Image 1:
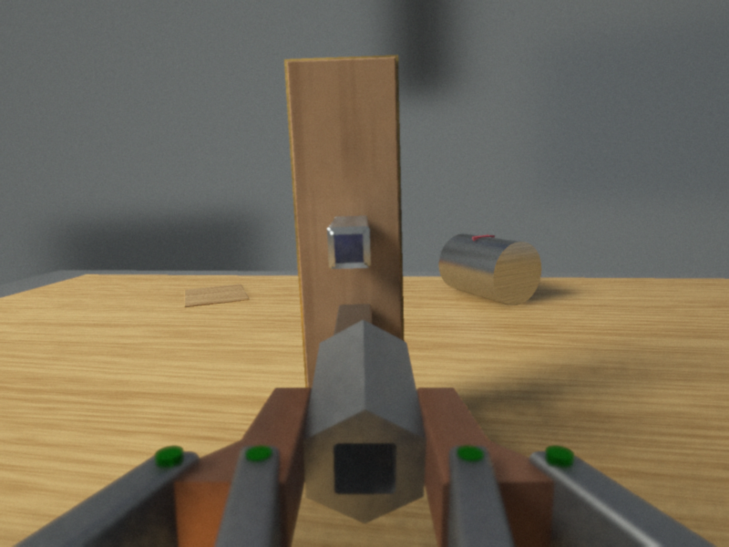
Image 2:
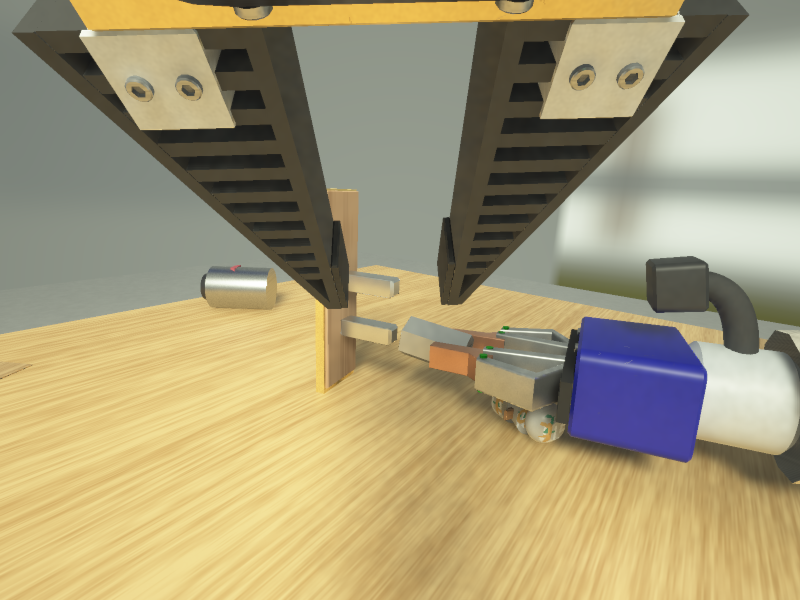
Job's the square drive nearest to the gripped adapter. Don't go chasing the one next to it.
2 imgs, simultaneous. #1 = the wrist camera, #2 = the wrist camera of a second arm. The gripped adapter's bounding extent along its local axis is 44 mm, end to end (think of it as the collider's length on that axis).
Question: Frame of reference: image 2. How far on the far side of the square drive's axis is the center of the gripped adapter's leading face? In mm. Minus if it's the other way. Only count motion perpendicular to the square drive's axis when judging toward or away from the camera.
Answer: +2.6
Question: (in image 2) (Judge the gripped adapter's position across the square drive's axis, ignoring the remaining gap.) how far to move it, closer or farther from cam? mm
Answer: closer, 2.6 mm
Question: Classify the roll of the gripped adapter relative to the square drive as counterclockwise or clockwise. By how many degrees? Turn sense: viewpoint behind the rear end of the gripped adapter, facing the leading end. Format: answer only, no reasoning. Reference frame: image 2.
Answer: Clockwise, 2°
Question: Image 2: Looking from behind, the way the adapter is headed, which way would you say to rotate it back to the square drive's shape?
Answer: Counterclockwise.
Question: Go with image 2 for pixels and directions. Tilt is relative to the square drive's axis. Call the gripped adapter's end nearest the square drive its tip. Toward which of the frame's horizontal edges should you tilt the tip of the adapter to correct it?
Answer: Toward the bottom edge
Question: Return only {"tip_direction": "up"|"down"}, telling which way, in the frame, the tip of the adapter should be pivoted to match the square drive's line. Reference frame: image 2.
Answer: {"tip_direction": "down"}
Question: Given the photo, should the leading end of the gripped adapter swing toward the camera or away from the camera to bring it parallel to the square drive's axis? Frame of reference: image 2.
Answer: Away
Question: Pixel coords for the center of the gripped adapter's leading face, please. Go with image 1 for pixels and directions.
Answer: (363, 364)
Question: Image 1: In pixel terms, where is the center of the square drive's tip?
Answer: (353, 357)
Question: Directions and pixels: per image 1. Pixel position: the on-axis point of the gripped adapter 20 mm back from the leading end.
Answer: (363, 403)
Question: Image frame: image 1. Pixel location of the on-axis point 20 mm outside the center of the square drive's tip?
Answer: (352, 384)
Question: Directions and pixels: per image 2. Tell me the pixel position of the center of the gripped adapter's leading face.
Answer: (407, 335)
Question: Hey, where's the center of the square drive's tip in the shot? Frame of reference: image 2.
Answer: (394, 335)
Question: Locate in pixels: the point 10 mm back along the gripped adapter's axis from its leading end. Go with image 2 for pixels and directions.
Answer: (420, 339)
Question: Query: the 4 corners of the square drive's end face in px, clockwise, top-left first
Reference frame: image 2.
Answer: (391, 330), (398, 326), (397, 340), (390, 344)
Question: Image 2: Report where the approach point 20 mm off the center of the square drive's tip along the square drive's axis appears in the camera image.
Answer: (420, 340)
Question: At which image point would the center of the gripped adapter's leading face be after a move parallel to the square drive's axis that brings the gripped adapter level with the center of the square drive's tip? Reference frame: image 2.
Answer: (396, 333)
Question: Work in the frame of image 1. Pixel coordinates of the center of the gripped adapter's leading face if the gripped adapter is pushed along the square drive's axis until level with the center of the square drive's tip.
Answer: (363, 354)
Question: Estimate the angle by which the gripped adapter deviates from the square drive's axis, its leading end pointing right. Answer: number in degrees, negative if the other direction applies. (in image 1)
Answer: -1
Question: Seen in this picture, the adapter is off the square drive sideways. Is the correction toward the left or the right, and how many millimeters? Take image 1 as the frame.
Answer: Toward the left, 3.0 mm
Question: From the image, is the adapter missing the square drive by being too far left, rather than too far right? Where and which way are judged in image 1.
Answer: No
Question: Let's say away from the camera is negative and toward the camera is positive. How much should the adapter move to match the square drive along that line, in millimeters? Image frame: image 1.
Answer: -1.0 mm
